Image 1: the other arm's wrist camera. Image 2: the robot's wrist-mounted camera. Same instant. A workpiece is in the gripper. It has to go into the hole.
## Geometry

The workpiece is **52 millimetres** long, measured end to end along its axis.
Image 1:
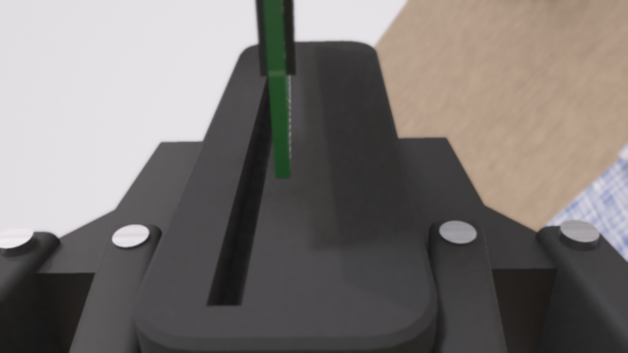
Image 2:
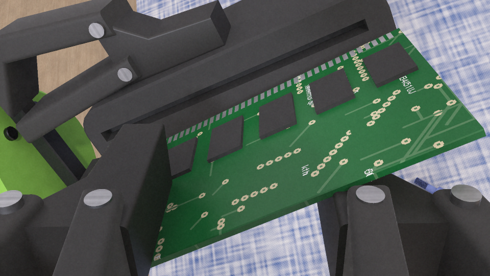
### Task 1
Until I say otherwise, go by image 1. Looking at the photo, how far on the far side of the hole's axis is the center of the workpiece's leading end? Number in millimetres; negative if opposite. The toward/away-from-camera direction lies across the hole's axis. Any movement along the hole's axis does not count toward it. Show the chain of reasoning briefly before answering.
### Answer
Image 1: leading end at [285, 55], hole at [264, 127]
Image 2: leading end at [252, 100], hole at [225, 85]
Let g be the gap along the axis, d the offset away from image 1's camera, and s the offset to the right in image 1
s ≈ 4.2 mm
In image 1 it looks 11.6 mm out along the axis: 0.92 g + 0.4 d - 0.01 s = 11.6
In image 2 it looks 8.0 mm across the axis (right is positive): 0.77 d + 0.64 s = 8.0
Solving: g = 9.7 mm, d = 6.9 mm
Answer: 6.9
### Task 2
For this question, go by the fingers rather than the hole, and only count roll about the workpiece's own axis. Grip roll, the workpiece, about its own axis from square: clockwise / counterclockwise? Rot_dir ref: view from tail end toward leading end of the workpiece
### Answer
counterclockwise
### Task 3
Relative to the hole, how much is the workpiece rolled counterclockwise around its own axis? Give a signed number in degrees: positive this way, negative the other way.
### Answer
3
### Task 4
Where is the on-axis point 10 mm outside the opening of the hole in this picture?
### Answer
[259, 68]
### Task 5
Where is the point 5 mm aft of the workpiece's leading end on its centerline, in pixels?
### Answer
[284, 25]
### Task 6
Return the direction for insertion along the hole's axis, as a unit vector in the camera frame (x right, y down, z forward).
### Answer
[0.03, 0.88, 0.48]
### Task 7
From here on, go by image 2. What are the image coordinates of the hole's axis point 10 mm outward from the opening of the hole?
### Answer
[223, 100]
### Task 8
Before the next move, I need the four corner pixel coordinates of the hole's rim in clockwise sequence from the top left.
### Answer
[101, 132], [364, 19], [368, 30], [107, 141]
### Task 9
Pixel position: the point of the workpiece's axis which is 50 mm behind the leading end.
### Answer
[249, 219]
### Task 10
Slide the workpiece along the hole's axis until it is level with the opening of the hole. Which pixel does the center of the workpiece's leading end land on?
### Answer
[252, 85]
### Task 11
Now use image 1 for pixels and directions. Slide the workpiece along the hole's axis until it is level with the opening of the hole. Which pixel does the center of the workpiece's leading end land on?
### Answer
[288, 109]
